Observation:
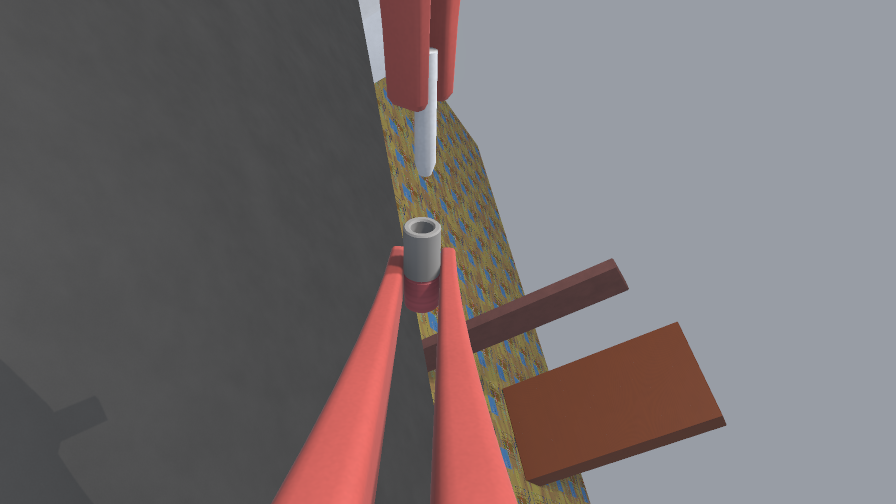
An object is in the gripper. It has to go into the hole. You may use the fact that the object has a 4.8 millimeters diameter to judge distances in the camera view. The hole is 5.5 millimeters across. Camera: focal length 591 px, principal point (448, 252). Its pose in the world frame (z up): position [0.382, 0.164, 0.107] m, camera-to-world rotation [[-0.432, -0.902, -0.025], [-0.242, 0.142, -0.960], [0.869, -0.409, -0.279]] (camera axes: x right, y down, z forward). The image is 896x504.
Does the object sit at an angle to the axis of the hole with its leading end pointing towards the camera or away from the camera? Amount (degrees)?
0 degrees
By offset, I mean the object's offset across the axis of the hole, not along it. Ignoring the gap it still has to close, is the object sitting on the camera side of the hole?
No
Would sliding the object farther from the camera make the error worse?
Yes
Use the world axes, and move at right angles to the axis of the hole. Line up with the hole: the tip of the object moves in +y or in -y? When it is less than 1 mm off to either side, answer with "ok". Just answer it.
+y
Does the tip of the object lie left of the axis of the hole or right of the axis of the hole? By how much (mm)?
0.6 mm right
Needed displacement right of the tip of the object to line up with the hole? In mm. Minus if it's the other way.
-0.6
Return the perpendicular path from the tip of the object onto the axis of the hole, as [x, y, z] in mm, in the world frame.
[-2.0, 4.0, -0.5]
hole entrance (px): (422, 226)
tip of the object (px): (425, 173)
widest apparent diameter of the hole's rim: 23 px
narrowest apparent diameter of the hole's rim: 12 px
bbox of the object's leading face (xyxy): [418, 170, 431, 176]
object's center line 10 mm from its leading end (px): (425, 133)
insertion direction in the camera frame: [-0.03, 0.82, 0.57]
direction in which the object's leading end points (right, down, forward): [-0.03, 0.82, 0.57]
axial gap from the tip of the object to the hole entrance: 11.6 mm
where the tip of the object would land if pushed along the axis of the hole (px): (424, 216)
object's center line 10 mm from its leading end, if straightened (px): (425, 133)
